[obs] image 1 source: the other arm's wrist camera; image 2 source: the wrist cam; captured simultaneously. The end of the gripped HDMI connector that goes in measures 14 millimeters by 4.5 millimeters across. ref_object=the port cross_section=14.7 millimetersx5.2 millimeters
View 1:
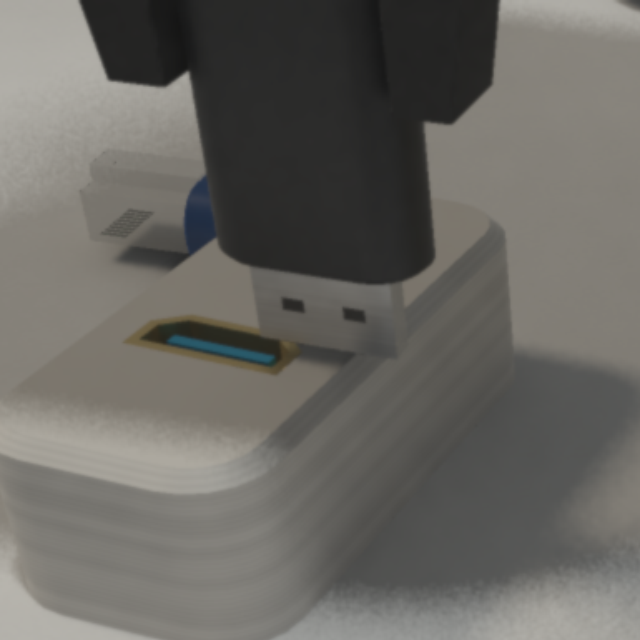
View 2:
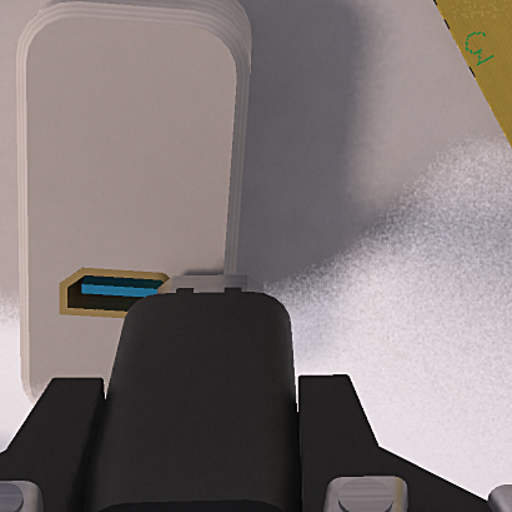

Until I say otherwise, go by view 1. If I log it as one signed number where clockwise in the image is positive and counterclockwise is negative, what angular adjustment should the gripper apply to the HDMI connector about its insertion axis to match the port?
5°
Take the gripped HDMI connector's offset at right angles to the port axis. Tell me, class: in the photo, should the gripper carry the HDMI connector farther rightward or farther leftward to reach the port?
It should carry it farther leftward.
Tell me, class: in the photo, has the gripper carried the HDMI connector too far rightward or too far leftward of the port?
It has carried it too far rightward.
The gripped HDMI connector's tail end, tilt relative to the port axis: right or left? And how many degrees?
Right, 1°
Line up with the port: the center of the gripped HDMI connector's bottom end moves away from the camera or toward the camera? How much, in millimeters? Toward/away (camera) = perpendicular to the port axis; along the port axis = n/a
Away, 4.8 mm
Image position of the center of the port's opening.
(219, 341)
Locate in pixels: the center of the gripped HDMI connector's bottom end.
(338, 339)
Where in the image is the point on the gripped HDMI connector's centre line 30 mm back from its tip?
(299, 30)
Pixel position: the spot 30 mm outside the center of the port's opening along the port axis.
(162, 36)
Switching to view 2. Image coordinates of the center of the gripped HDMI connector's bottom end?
(210, 289)
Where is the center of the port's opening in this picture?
(122, 294)
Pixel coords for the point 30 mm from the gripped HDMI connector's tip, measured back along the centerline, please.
(198, 433)
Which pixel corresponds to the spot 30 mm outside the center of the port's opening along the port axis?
(83, 437)
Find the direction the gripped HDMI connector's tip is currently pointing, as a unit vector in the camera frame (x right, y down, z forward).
[-0.03, -0.35, 0.94]
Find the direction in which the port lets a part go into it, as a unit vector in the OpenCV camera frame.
[-0.02, -0.35, 0.94]
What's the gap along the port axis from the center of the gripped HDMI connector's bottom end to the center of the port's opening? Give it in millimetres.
1.5 mm
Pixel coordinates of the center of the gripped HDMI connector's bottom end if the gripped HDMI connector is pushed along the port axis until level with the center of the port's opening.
(211, 283)
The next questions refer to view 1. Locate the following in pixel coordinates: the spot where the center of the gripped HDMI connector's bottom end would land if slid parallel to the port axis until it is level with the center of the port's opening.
(340, 352)
